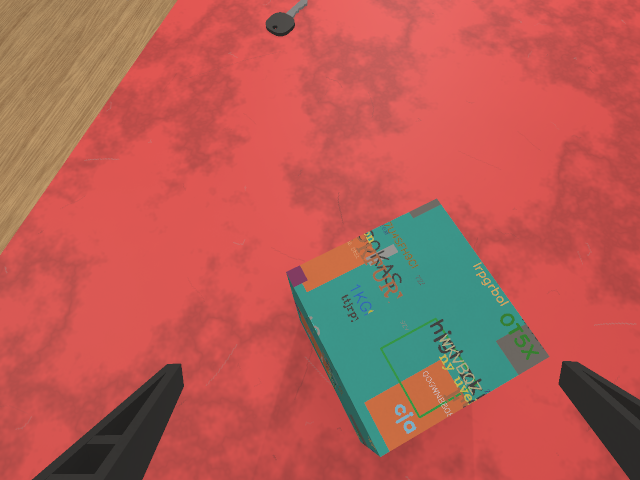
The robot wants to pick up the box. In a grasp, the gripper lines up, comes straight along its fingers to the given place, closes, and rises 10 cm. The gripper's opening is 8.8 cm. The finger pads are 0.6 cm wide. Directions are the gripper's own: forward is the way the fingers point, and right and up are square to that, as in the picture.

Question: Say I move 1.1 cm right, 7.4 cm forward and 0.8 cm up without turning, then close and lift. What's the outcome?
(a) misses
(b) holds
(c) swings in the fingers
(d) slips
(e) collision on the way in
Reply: d

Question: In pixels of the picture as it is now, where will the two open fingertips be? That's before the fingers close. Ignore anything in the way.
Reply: [268, 244] and [491, 242]

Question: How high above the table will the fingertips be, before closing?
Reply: 8.4 cm

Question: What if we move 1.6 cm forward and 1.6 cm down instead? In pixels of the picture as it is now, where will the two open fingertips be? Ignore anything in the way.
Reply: [207, 391] and [521, 390]

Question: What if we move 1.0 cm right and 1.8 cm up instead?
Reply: [220, 305] and [620, 302]

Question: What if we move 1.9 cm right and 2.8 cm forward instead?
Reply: [276, 318] and [575, 316]
